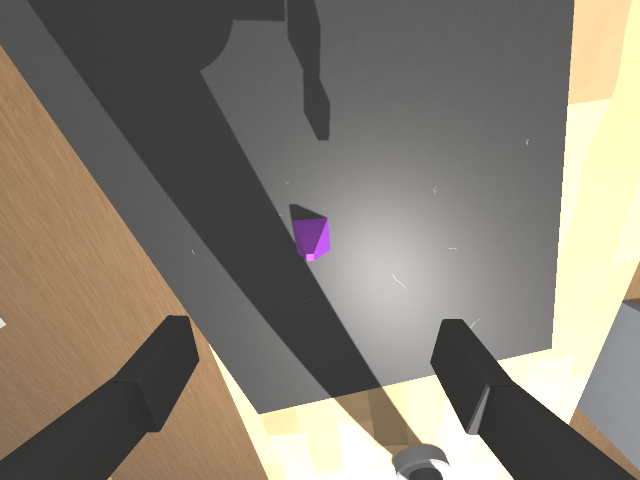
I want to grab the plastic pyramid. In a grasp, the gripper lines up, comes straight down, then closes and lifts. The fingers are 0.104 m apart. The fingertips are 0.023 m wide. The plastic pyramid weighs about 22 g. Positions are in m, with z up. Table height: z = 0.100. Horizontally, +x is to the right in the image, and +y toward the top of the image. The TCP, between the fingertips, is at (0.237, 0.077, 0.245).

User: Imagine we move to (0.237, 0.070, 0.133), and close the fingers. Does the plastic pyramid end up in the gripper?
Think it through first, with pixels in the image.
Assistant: Open fingertips: (259, 247) and (375, 249)
Their height above the table: 0.033 m
Way in: clear.
The fingers overlap it by 0.017 m from their tips.
Width at the pads: 0.016 m
Once gripped, the pads press on it about 15° from head-on.
Weight: about 22 g
Center of mass: (311, 241), 0.000 m horizontally from the middle of where it's gripped
The pads can hold that.
Answer: Yes.

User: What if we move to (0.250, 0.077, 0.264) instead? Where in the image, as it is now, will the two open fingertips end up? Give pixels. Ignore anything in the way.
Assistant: (205, 381) and (497, 384)

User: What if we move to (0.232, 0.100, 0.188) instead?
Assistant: (225, 240) and (392, 242)
